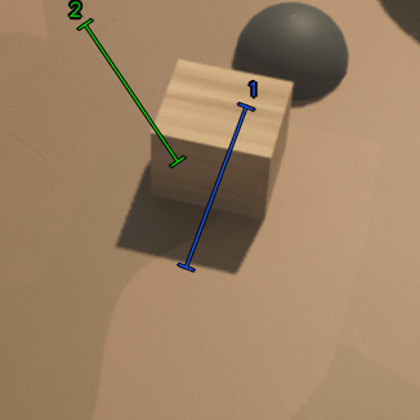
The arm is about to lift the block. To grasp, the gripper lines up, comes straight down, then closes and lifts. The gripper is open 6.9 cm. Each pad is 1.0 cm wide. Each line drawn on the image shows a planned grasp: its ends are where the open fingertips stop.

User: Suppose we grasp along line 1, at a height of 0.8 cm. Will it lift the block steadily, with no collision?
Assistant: Yes.
